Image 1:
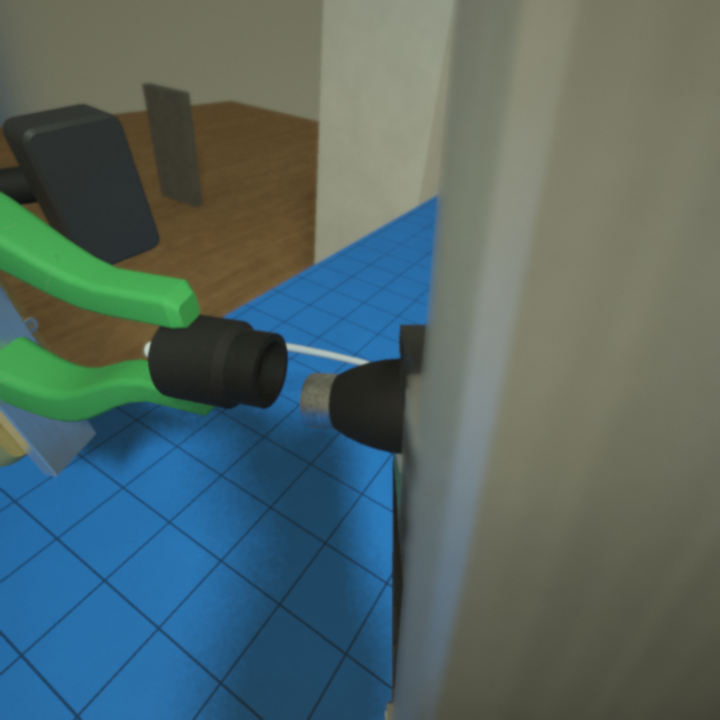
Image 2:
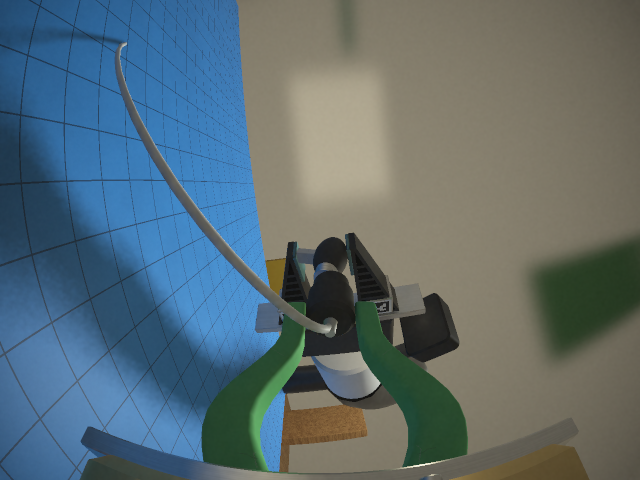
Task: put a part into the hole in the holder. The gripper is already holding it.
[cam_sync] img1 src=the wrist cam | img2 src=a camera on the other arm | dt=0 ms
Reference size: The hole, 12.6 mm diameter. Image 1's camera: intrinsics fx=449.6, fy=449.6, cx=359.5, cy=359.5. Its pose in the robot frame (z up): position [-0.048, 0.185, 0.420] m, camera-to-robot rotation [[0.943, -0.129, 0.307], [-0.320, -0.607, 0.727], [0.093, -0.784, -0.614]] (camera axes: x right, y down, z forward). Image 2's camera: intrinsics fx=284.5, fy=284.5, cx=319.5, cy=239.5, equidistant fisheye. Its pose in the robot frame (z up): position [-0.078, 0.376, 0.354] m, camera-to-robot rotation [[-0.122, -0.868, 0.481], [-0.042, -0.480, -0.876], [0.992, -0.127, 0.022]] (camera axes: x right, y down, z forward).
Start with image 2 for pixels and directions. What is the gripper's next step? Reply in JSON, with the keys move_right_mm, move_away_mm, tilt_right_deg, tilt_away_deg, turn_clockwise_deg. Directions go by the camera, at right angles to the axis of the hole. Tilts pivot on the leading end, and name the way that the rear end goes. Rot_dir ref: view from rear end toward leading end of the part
{"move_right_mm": 3.2, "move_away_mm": -3.0, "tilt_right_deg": -8, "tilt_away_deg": 2, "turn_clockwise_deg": 0}
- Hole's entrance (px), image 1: x=271, y=371
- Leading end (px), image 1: x=311, y=399
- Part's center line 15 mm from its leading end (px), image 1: x=382, y=404
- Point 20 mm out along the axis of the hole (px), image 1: x=363, y=387
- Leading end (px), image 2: x=324, y=279
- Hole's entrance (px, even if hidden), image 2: x=331, y=285
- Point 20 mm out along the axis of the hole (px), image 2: x=331, y=262
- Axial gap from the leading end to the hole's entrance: 9.6 mm
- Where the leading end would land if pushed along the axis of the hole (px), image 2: x=323, y=291
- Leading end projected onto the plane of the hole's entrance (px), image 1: x=268, y=391
